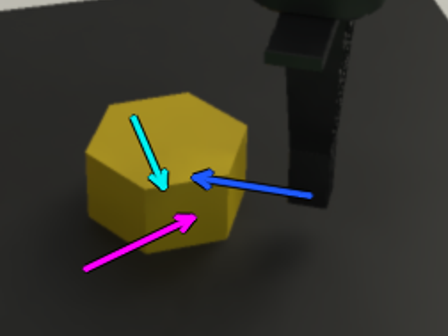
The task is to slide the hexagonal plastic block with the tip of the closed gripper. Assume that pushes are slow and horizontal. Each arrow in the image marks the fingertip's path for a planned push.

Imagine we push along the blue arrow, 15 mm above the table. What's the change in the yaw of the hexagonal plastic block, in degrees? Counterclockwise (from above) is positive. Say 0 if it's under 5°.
0
